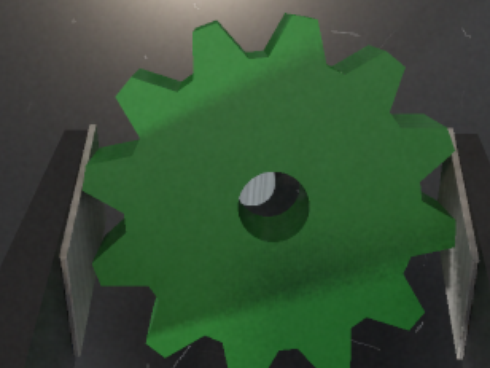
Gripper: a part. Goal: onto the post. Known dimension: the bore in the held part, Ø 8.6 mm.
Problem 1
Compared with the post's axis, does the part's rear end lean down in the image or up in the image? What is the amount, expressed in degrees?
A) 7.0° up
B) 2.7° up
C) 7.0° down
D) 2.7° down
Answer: C

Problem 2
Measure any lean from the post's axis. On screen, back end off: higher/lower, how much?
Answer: Lower, 7.0°

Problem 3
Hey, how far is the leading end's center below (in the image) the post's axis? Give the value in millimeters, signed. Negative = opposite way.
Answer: -1.0

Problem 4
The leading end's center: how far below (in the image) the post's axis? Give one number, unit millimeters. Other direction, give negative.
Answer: -1.0

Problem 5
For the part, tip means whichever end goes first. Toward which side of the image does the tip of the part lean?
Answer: Left

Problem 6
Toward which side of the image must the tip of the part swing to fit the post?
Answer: Right

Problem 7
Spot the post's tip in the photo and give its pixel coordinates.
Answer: (251, 182)

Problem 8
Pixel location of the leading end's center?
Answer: (268, 185)

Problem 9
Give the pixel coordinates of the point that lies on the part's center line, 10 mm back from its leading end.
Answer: (271, 198)

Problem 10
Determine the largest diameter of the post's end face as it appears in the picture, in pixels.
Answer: 47

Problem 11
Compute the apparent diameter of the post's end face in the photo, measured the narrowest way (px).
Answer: 47

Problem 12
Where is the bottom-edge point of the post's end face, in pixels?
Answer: (251, 205)

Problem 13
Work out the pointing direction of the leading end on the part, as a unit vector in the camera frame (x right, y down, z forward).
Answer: [-0.06, -0.17, 0.98]

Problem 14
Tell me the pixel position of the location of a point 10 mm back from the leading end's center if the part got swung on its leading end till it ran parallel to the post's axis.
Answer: (267, 188)

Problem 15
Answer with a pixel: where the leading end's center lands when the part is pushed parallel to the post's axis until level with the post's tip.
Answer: (269, 176)
